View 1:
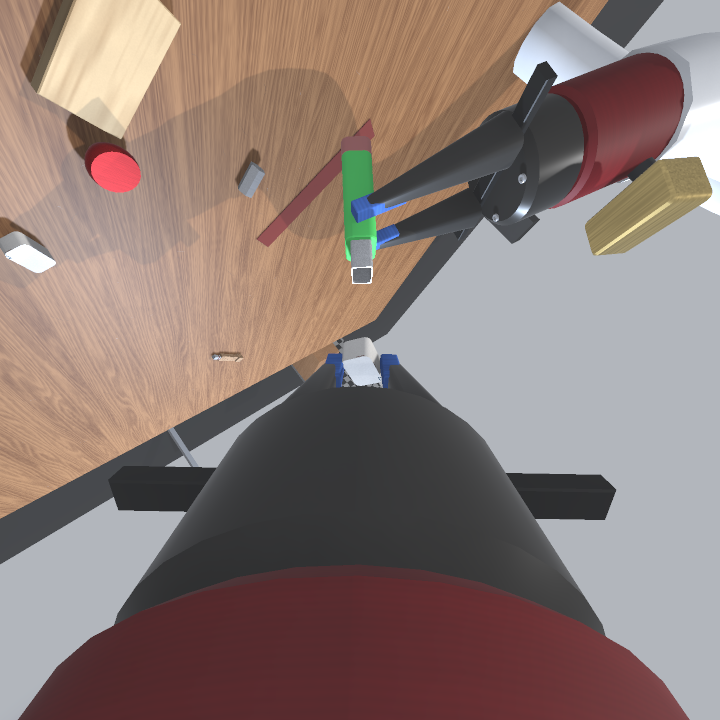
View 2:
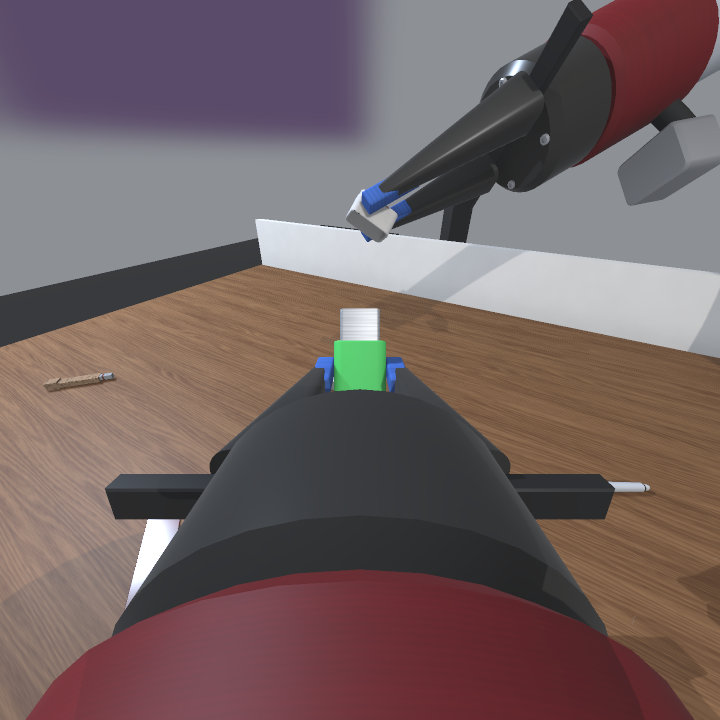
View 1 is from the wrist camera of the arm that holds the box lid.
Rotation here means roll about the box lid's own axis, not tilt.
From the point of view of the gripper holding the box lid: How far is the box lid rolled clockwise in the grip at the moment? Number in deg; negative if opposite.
-21
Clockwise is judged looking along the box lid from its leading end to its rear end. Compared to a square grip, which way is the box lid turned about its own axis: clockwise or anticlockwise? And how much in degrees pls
Clockwise, 21 degrees
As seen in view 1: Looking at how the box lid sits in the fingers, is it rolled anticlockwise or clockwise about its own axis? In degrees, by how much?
Anticlockwise, 21 degrees
